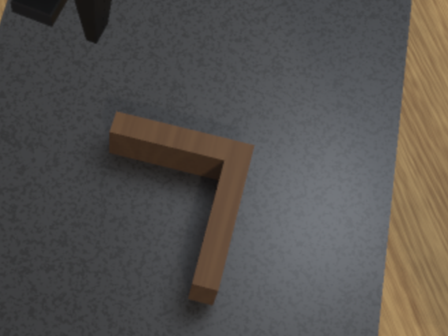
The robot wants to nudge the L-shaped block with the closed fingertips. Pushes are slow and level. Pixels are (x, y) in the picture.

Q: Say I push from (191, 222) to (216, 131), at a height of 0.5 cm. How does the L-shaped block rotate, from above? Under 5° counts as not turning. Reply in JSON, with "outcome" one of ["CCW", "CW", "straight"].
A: {"outcome": "straight"}
